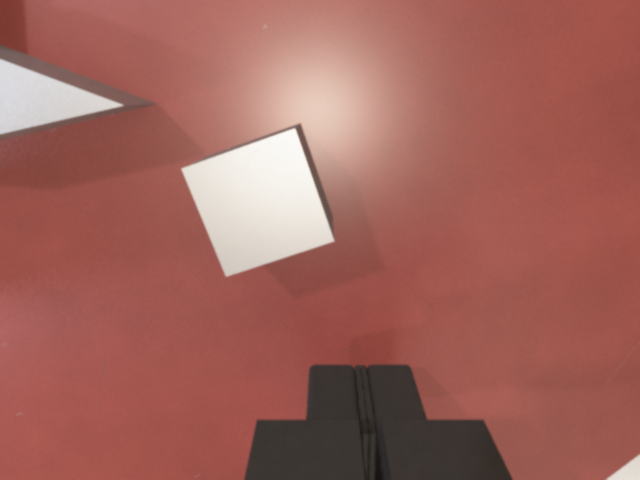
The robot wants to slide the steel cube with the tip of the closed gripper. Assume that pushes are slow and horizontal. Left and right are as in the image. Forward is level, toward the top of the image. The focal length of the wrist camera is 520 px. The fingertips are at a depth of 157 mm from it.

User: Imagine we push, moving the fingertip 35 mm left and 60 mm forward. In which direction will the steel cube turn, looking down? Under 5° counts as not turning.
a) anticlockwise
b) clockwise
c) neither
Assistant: b

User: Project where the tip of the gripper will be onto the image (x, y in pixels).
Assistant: [233, 198]

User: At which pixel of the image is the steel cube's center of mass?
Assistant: [265, 194]

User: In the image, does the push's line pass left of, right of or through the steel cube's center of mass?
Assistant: Left of it

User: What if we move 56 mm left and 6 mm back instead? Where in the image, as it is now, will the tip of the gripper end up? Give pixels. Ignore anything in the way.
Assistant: [175, 412]

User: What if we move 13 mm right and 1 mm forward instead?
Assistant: [402, 394]

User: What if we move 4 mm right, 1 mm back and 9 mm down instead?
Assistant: [370, 384]

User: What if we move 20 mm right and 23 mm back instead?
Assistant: [420, 461]

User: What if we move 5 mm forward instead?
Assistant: [360, 381]
